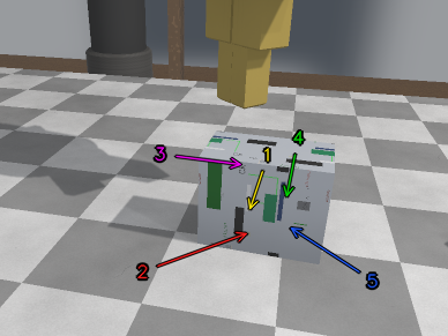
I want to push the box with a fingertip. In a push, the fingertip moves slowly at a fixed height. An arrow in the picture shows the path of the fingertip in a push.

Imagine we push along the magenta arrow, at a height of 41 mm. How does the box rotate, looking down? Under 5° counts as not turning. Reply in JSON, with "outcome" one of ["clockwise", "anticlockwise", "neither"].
{"outcome": "neither"}
